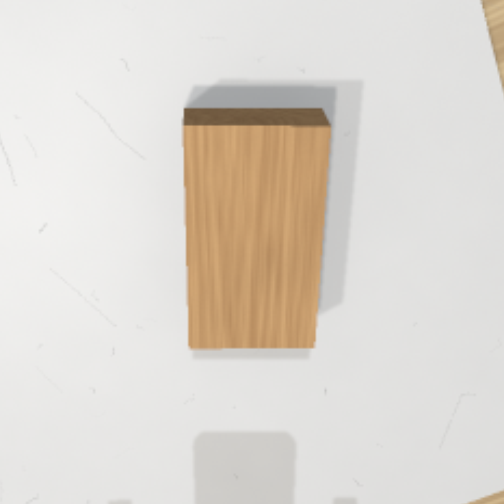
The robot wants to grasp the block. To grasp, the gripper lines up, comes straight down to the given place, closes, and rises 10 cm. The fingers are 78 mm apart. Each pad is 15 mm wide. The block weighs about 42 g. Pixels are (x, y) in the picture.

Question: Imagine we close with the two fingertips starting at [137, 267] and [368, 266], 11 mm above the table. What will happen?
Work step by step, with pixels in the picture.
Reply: Way in: clear.
The fingers overlap it by 11 mm from their tips.
Width at the pads: 42 mm
Once gripped, the pads press on it head-on.
Weight: about 42 g
Center of mass: [252, 234], 11 mm horizontally from the middle of where it's gripped
The pads can hold that.
Answer: It's held firmly, and lifts cleanly.
